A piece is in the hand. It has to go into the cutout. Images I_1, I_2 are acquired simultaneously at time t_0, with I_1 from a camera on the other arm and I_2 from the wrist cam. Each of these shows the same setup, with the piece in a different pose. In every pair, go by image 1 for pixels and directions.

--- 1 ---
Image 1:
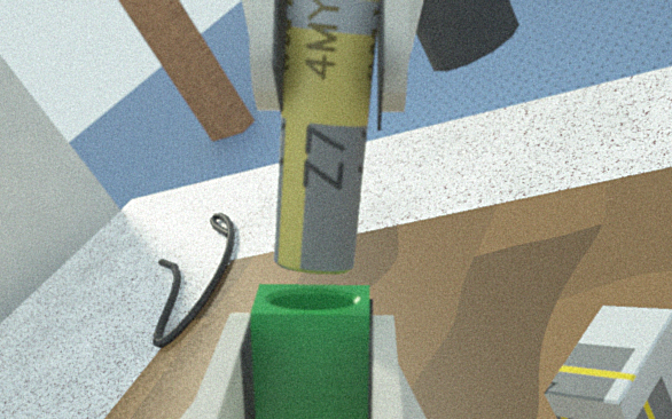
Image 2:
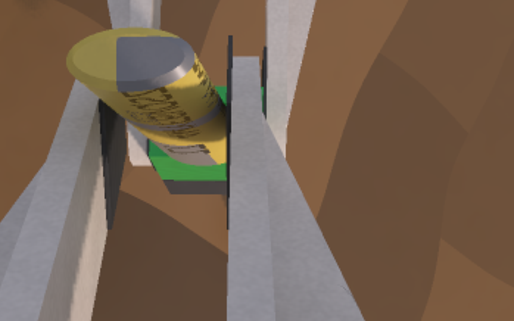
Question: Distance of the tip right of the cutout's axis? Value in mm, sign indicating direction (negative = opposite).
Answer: 0
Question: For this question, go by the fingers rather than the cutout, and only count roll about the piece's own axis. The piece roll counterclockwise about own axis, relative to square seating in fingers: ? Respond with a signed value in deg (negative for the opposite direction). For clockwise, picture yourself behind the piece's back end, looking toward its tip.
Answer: 1
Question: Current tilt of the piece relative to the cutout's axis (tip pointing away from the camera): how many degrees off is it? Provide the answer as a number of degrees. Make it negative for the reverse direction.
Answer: -1
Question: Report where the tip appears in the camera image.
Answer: (313, 268)
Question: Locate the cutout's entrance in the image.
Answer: (312, 298)
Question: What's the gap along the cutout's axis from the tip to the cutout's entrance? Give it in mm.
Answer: 4 mm

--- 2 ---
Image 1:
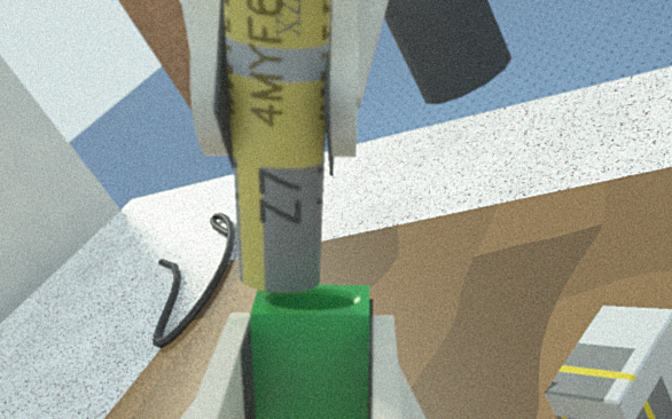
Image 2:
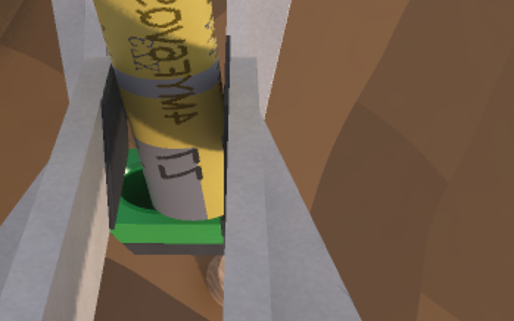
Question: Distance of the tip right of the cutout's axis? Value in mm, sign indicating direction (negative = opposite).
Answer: -6
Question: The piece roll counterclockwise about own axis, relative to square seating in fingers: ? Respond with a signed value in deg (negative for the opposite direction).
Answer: 0
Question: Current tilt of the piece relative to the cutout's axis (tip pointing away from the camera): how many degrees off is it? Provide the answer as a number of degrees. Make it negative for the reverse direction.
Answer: 18
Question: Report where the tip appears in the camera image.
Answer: (279, 283)
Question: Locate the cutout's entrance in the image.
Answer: (312, 298)
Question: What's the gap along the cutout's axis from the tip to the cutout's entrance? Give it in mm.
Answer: 2 mm

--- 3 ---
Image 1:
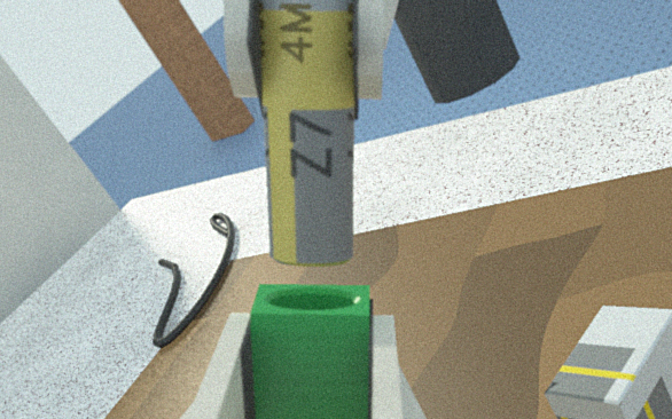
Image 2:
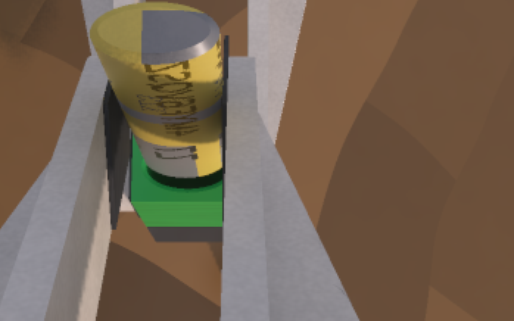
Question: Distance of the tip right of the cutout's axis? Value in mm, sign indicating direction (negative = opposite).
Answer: 0
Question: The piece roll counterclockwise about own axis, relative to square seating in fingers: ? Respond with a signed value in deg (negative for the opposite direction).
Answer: 0
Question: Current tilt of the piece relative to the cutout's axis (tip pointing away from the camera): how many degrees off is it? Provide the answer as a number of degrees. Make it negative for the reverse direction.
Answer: 0
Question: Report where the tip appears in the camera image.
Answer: (311, 261)
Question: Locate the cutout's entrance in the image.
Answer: (312, 298)
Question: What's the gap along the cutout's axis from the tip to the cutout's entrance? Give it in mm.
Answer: 8 mm

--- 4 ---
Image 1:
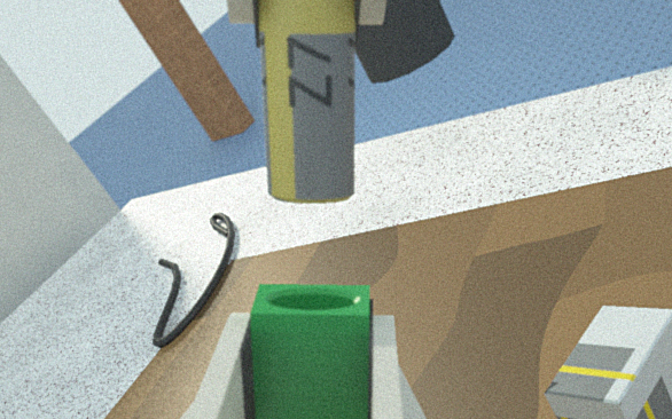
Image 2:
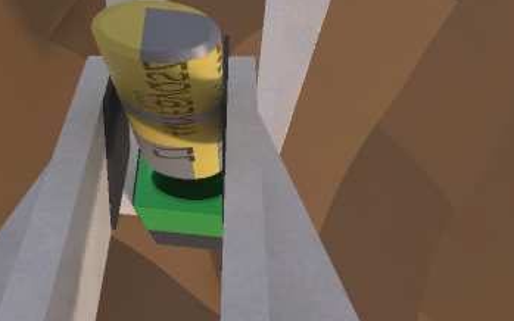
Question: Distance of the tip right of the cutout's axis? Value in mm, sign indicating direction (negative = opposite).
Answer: 0
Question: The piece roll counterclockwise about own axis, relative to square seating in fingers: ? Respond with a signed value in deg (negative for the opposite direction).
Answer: -6
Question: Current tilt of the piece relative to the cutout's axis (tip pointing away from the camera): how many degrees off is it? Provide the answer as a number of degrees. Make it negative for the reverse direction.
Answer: 0
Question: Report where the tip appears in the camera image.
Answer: (311, 198)
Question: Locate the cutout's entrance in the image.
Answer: (312, 298)
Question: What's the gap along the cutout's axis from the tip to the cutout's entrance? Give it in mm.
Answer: 19 mm

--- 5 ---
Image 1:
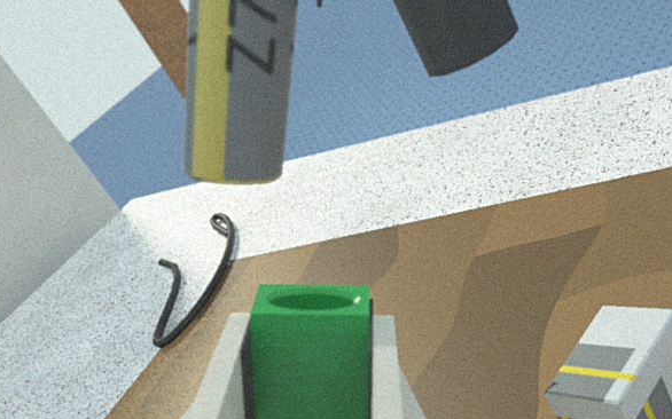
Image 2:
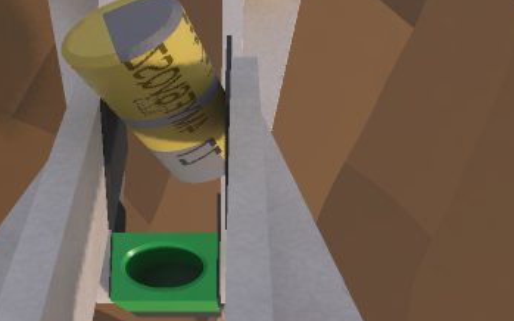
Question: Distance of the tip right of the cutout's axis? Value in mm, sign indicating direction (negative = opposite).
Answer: -12
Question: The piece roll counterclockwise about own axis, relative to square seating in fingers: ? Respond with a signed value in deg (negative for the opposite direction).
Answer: 21
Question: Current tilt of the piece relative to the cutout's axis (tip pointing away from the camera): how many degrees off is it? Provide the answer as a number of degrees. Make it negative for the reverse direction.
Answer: 1
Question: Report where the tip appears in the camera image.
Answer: (233, 179)
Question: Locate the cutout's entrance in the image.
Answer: (312, 298)
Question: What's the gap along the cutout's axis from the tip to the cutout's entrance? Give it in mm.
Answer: 27 mm

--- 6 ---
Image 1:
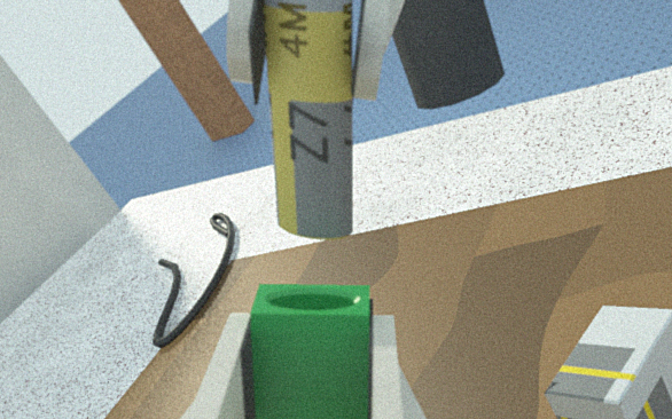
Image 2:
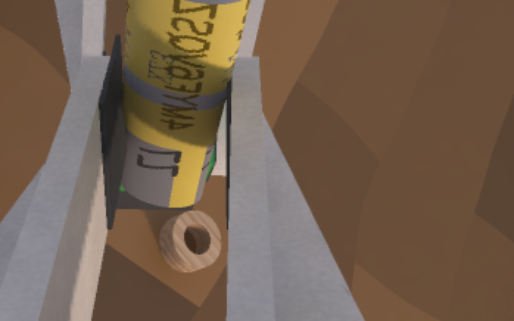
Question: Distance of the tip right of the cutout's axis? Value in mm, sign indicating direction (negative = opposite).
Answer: 1
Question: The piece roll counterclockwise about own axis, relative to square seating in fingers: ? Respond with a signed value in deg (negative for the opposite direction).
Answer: -12
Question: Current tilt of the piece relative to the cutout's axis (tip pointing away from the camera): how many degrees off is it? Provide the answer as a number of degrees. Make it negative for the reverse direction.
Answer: 11
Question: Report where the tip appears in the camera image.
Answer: (315, 231)
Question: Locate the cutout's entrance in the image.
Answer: (312, 298)
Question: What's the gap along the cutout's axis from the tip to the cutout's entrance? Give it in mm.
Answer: 9 mm
